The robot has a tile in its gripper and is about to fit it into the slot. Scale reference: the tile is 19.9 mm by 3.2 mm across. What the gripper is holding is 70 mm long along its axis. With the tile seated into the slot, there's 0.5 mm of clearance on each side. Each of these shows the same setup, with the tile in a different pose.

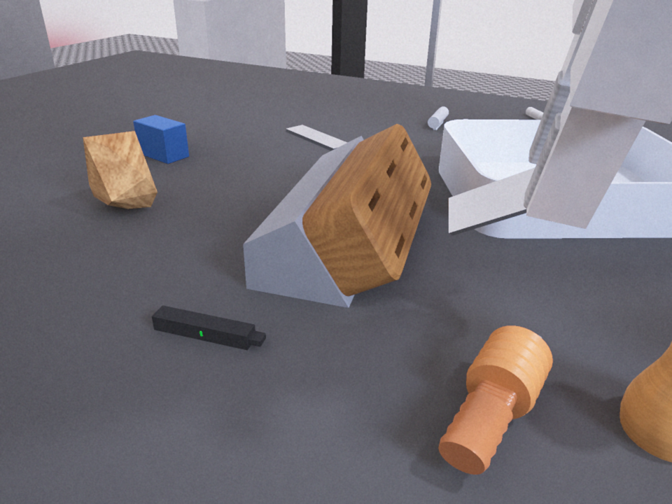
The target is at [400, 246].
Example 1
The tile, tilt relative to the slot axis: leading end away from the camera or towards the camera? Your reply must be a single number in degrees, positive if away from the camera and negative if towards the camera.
11.3

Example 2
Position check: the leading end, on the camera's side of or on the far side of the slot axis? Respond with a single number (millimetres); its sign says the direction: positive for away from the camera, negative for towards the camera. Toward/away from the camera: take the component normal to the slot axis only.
-2.2

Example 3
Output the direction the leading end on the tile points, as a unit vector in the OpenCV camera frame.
[-0.74, 0.25, 0.63]

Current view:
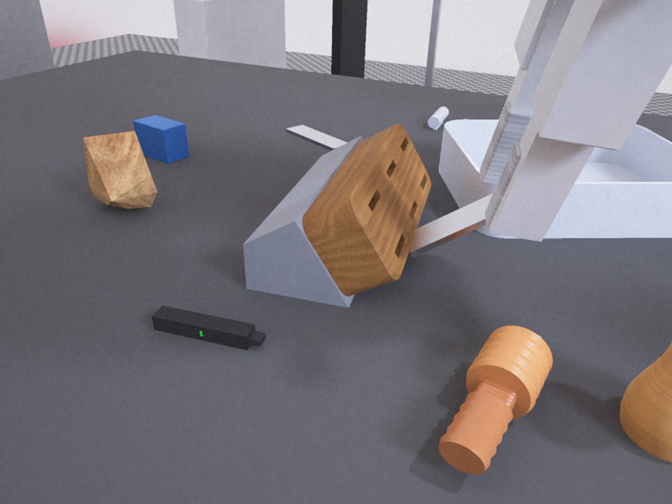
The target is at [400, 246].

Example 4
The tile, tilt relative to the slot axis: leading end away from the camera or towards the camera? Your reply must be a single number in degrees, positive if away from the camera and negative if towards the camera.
-9.8

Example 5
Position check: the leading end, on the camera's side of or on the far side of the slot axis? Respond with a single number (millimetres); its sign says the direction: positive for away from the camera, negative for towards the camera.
-2.1

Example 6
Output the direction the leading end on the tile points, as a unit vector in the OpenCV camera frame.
[-0.86, 0.41, 0.30]

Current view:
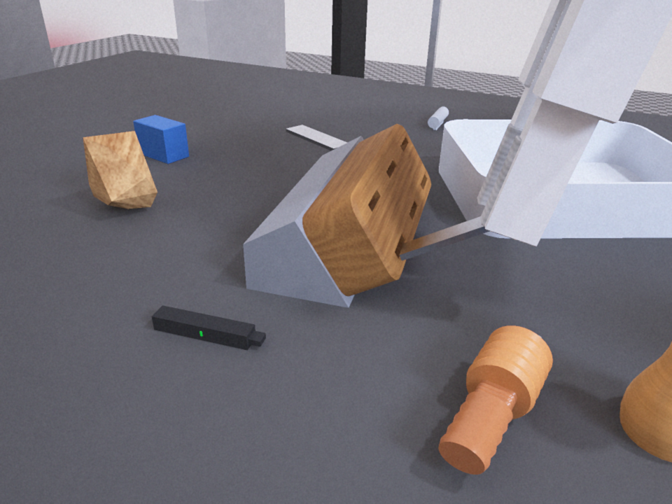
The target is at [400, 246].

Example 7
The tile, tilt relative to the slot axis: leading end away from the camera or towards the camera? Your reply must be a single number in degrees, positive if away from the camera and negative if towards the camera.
-8.7

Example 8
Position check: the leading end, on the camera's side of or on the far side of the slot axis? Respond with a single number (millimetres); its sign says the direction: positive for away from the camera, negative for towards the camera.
-5.3

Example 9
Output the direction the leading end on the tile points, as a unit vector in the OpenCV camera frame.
[-0.89, 0.32, 0.32]

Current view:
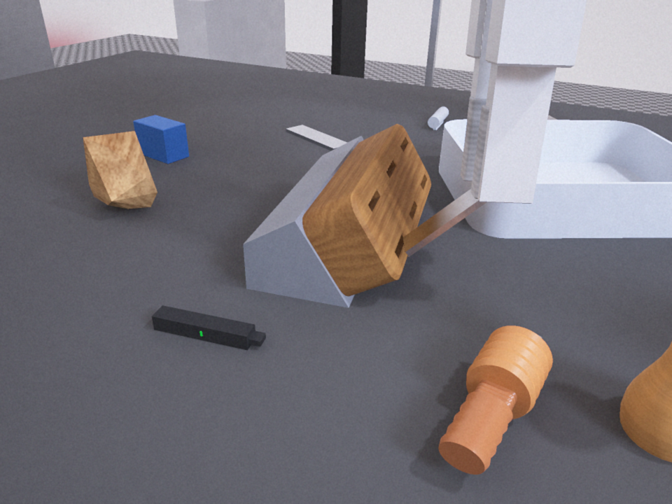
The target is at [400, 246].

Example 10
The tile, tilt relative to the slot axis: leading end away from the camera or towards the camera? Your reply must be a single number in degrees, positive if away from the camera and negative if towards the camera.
-9.8

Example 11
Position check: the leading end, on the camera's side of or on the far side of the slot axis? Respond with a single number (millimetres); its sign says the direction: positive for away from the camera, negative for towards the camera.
-1.8

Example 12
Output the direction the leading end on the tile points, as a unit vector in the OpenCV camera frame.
[-0.77, 0.57, 0.28]

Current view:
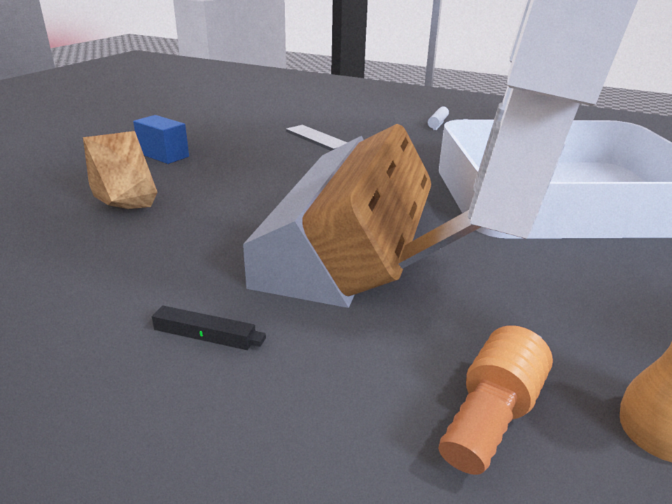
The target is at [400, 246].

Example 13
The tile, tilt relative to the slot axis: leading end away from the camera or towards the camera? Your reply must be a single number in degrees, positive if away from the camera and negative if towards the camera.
2.0

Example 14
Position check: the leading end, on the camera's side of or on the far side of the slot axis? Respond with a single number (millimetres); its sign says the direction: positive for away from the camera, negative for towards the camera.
-12.9

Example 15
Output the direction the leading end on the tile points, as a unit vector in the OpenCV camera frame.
[-0.76, 0.44, 0.48]

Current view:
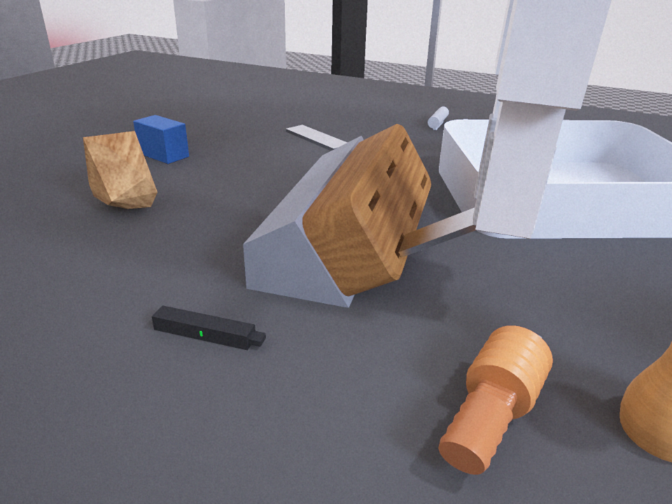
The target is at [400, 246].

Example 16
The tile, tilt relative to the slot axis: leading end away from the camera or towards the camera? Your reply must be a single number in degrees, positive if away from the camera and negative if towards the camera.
0.0

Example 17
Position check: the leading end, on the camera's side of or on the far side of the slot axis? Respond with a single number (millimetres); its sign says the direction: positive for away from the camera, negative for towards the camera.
0.1

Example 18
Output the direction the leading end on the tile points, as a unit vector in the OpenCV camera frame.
[-0.83, 0.33, 0.46]

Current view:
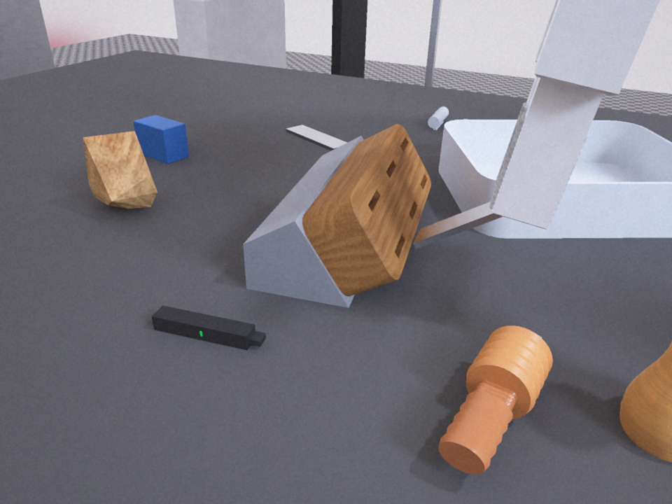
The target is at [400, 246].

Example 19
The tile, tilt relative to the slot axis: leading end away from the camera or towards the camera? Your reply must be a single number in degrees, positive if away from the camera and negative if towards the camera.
-0.4

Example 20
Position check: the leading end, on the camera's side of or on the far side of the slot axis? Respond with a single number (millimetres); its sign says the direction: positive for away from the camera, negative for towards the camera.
-2.7

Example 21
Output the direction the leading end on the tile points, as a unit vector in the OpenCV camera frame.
[-0.83, 0.33, 0.46]
